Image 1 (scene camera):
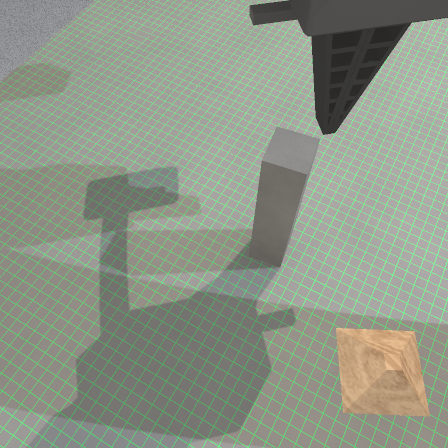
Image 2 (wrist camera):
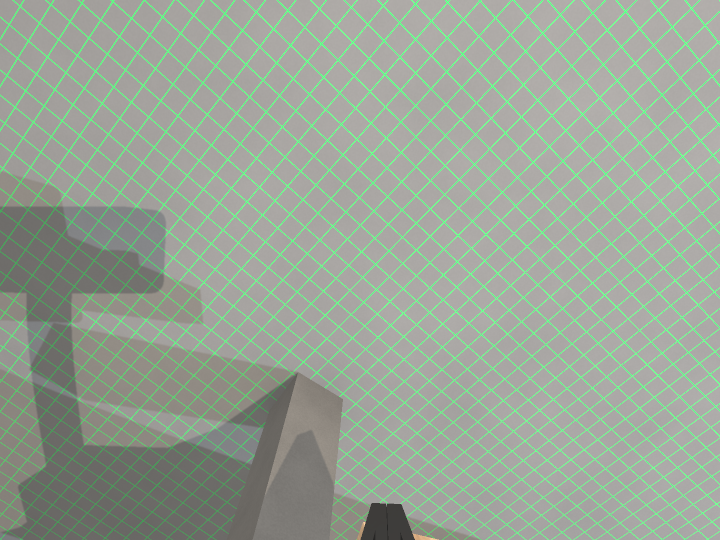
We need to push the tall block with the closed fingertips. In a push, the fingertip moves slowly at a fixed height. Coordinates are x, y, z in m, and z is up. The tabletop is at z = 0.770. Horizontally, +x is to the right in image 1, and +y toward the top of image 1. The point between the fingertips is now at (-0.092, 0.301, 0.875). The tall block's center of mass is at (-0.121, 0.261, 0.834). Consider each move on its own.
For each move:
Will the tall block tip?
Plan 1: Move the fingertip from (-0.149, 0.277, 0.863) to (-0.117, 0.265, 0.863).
Yes
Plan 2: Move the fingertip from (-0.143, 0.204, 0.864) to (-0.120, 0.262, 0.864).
Yes
